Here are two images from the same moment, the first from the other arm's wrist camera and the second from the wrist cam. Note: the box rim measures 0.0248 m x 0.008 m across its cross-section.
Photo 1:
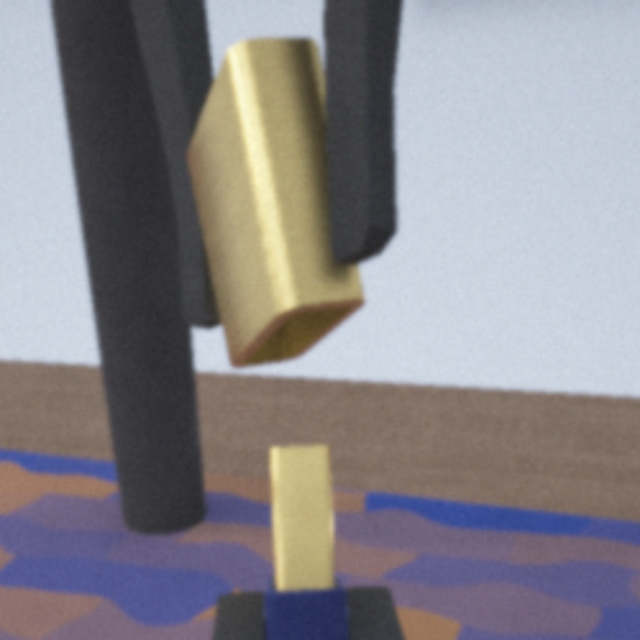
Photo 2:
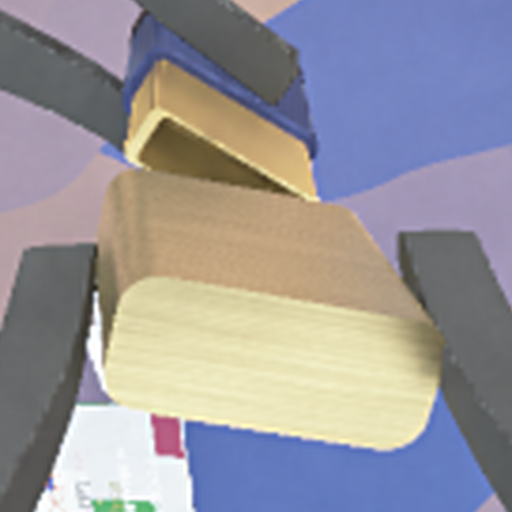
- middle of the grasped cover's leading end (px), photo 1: (292, 338)
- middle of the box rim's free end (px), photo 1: (298, 453)
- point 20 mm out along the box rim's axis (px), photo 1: (292, 311)
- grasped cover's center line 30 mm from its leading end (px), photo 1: (250, 124)
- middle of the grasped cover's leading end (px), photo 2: (228, 239)
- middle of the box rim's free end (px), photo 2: (222, 180)
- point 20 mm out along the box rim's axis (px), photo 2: (226, 254)
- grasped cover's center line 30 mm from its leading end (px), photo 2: (272, 354)
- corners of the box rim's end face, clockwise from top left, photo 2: (155, 104), (322, 204), (286, 252), (121, 156)
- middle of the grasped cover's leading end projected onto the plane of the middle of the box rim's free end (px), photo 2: (225, 181)
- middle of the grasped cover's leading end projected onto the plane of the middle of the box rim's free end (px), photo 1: (297, 453)
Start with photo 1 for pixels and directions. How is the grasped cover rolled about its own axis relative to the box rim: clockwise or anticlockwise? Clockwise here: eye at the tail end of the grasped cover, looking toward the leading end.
anticlockwise
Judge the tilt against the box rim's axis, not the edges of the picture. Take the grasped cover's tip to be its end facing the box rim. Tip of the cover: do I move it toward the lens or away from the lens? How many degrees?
Away from the lens, 2°
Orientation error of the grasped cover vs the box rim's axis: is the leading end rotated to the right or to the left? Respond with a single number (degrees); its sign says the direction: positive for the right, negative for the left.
9
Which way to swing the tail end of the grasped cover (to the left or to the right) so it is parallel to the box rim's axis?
right
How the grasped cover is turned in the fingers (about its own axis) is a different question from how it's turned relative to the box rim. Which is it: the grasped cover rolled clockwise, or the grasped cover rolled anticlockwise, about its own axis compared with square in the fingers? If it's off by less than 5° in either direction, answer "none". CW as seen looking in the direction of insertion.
clockwise
